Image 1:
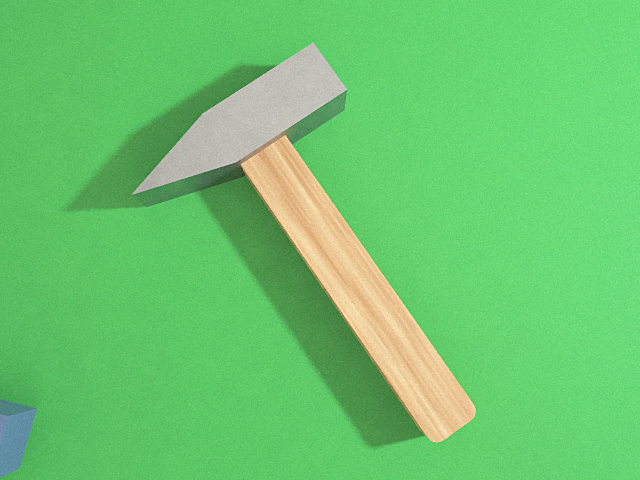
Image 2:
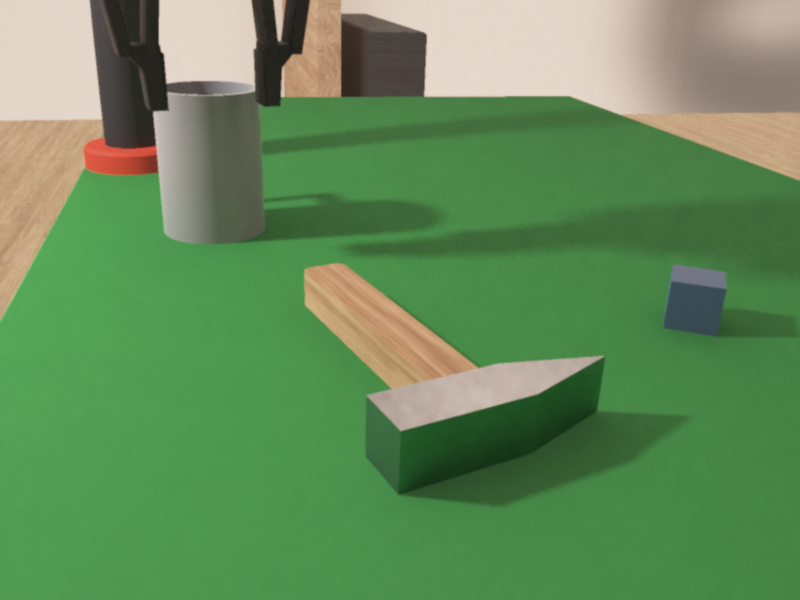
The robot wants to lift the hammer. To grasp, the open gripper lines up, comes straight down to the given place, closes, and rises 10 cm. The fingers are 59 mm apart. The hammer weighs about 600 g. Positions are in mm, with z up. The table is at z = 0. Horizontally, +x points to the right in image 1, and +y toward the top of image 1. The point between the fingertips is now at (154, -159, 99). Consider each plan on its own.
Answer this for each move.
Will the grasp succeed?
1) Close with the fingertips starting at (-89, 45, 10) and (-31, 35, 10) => No
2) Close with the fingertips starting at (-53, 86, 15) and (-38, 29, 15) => No
